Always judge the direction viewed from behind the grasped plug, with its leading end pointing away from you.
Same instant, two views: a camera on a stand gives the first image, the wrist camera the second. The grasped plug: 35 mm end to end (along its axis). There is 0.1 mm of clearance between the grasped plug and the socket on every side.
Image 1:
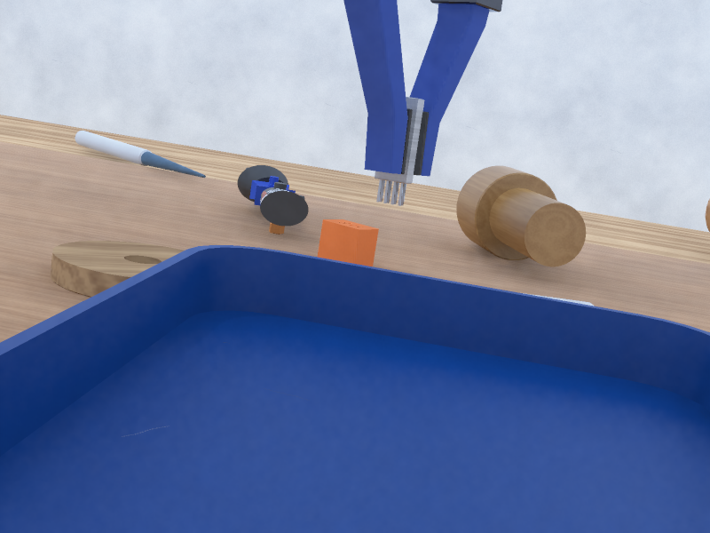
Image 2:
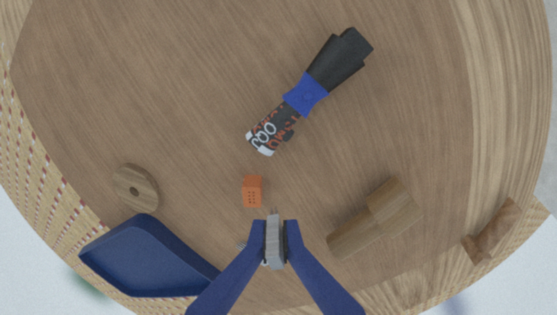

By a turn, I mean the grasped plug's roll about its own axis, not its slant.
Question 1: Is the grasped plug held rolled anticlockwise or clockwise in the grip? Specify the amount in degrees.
Anticlockwise, 14.3 degrees
